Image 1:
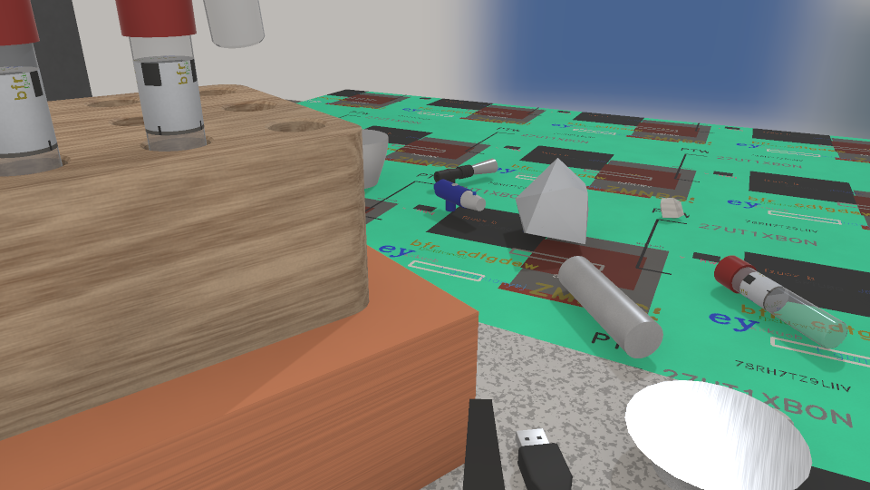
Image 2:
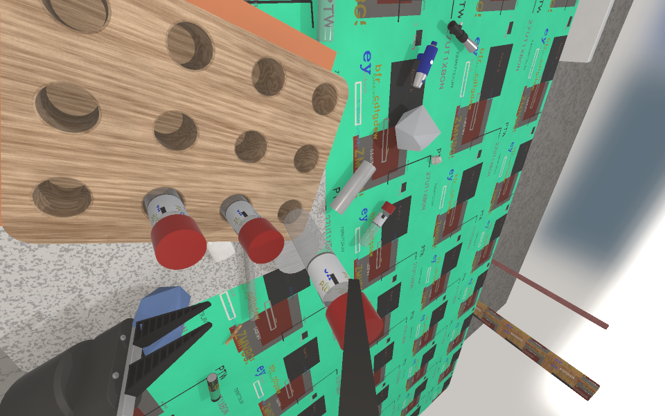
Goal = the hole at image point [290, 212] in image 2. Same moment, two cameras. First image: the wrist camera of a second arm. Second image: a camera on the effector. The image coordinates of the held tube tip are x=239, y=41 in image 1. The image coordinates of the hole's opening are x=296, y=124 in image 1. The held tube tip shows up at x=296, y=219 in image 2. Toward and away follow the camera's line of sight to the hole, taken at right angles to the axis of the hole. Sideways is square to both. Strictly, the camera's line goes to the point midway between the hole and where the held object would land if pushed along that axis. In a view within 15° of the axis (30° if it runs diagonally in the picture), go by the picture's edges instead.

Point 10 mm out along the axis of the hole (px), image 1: x=294, y=95
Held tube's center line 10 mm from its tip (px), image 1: x=232, y=9
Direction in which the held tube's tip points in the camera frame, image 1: [0.02, 0.82, 0.58]
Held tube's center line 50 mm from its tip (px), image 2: x=329, y=276
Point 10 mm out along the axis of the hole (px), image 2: x=297, y=218
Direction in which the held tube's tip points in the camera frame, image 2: [-0.41, -0.54, 0.74]
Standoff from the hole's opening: 27.7 mm
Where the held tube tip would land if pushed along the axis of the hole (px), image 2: x=276, y=200
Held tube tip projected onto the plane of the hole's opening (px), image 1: x=249, y=125
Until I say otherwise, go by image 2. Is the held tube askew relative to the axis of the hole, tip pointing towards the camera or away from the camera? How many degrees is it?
Away, 2°
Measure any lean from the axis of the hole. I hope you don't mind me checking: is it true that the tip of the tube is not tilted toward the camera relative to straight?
Yes
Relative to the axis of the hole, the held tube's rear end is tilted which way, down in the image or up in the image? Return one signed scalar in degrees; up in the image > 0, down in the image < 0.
-11
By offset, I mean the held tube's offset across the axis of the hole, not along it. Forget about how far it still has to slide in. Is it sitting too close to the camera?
Yes
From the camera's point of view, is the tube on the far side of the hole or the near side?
The near side
